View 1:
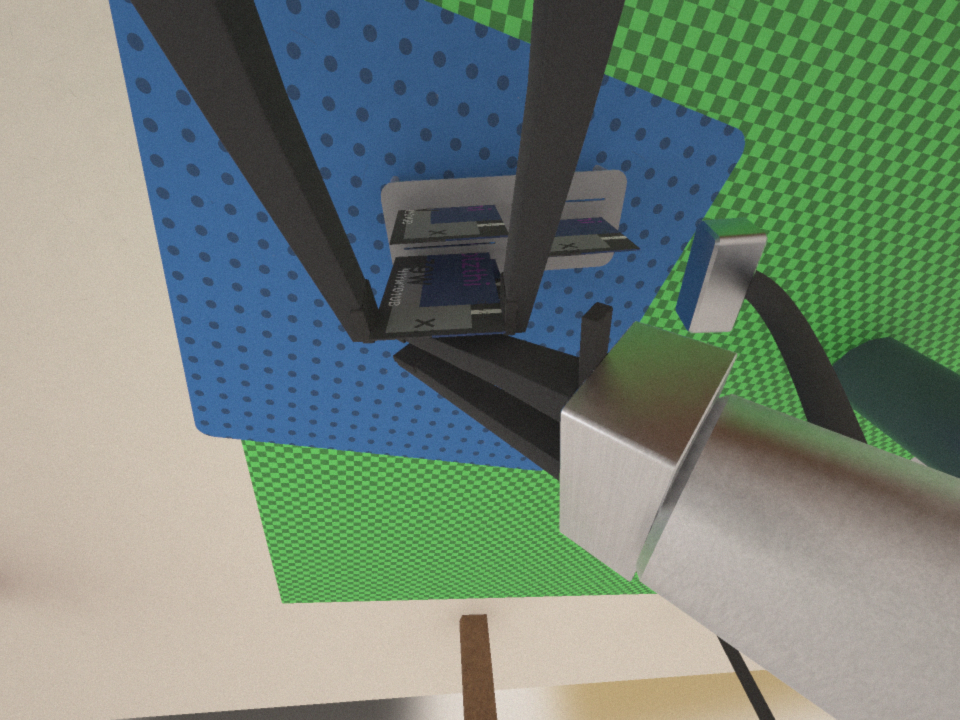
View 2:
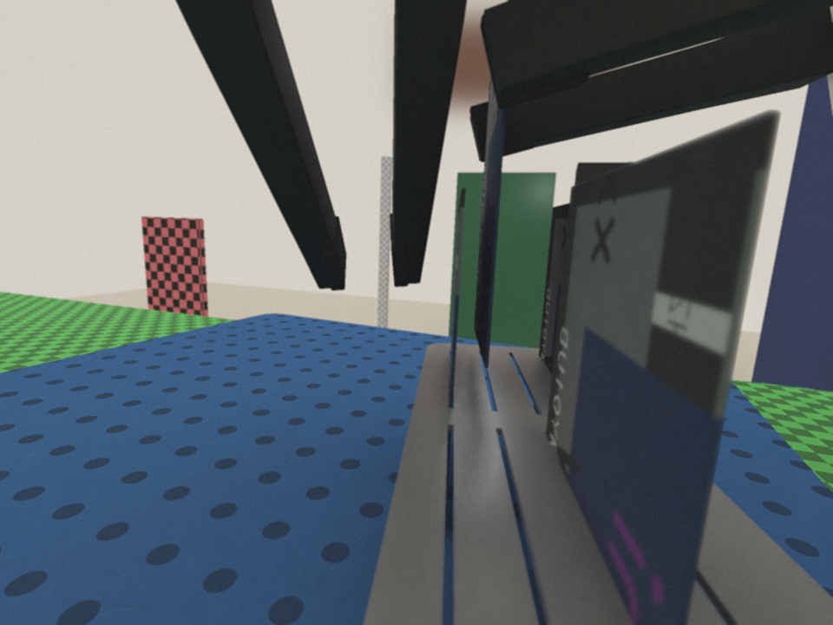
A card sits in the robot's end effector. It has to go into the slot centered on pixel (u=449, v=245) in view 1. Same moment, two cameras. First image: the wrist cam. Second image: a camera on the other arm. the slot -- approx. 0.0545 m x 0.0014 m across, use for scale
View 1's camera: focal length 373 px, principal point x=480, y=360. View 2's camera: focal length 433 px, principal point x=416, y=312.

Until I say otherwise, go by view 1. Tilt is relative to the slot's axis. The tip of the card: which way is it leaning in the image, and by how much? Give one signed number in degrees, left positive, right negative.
-3°
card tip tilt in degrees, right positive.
3
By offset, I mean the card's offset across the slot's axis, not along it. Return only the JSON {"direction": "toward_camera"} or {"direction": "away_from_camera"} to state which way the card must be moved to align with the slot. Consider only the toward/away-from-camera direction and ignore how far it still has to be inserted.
{"direction": "toward_camera"}
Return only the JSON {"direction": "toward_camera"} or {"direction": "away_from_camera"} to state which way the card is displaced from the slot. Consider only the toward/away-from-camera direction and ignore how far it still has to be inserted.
{"direction": "away_from_camera"}
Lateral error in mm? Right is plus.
-5 mm
